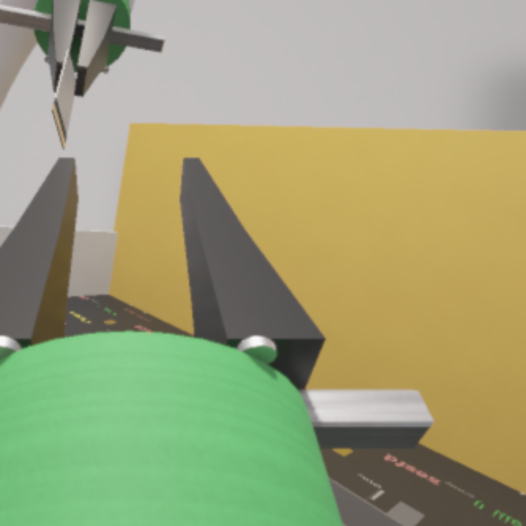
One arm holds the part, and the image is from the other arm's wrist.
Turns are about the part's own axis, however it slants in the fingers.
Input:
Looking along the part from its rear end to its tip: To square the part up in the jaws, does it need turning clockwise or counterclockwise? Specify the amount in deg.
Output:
20 deg counterclockwise

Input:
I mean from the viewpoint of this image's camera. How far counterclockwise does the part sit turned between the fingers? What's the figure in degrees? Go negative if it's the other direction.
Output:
+20
